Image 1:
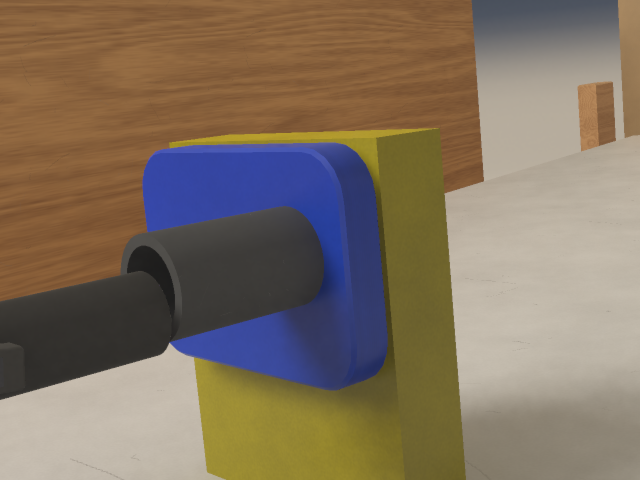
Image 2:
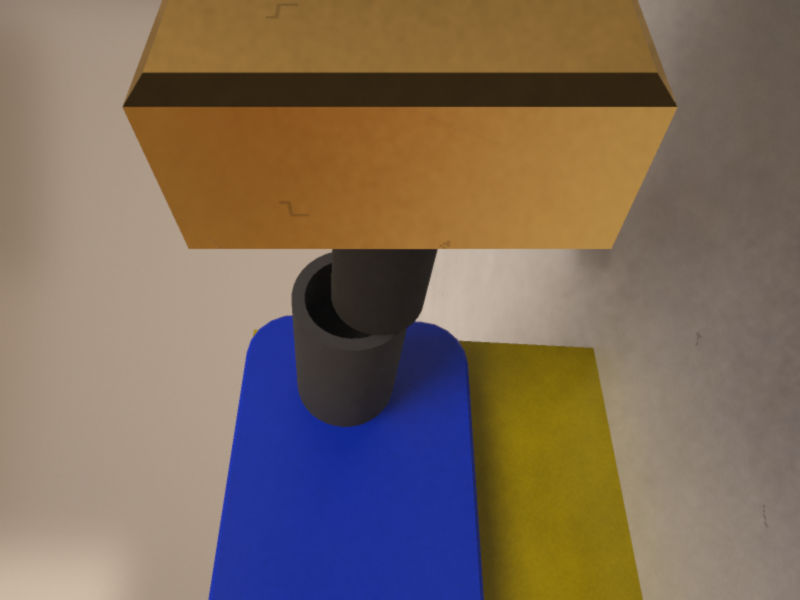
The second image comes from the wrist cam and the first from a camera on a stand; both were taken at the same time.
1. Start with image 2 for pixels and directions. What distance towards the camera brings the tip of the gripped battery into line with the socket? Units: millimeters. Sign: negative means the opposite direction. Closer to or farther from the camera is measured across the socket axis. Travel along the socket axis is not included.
0
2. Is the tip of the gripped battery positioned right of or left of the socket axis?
right
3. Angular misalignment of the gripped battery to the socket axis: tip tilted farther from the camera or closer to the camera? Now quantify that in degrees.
0°
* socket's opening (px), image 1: (150, 289)
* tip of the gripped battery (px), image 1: (148, 313)
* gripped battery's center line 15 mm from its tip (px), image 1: (85, 329)
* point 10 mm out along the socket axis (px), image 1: (108, 298)
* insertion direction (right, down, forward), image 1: [0.75, -0.17, 0.64]
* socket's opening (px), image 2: (352, 297)
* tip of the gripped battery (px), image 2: (377, 296)
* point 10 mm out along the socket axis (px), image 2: (354, 267)
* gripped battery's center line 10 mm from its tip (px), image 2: (382, 265)
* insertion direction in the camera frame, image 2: [-0.11, 0.54, 0.83]
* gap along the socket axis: 1 mm
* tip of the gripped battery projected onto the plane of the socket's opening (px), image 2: (377, 298)
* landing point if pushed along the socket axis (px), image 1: (153, 312)
